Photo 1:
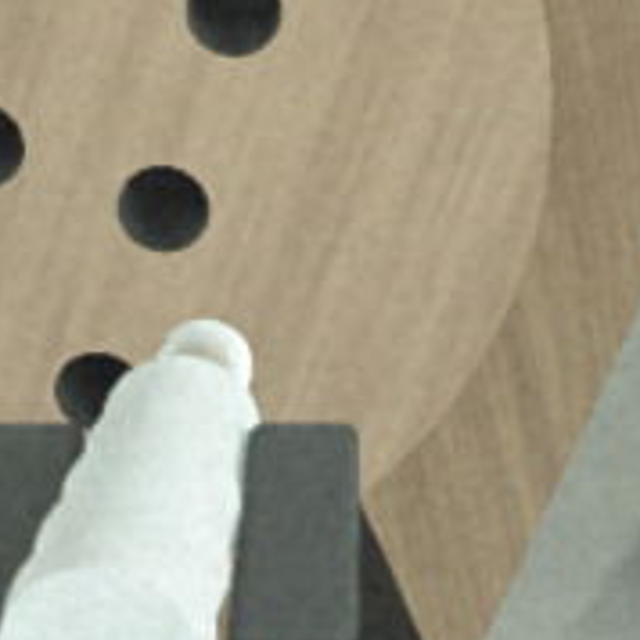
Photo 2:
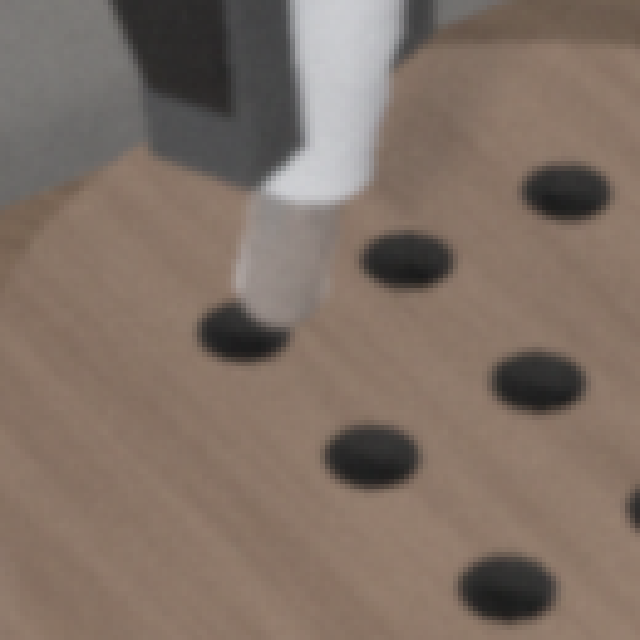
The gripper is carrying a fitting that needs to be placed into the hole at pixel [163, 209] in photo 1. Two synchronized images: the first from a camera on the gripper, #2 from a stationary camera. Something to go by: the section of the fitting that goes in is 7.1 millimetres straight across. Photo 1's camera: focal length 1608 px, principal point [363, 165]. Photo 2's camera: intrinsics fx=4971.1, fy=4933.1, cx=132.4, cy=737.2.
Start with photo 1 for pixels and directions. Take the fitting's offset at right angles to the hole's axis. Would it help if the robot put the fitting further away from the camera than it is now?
No
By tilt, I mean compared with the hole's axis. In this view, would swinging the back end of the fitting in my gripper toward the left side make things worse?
Yes
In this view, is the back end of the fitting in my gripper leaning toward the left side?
Yes
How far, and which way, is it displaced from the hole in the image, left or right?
6.7 mm right
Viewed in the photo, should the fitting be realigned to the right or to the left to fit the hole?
Left
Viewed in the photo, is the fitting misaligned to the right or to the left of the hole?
Right
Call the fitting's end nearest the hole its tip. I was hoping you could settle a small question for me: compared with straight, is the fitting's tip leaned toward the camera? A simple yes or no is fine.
No
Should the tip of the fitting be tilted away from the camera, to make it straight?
No
